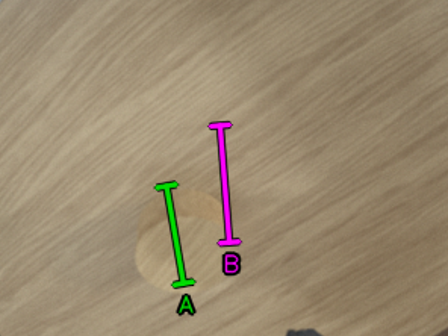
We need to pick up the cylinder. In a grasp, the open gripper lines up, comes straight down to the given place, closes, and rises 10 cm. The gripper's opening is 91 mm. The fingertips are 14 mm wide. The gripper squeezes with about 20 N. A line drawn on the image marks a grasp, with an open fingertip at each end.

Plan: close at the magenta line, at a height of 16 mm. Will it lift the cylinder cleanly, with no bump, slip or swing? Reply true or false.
false
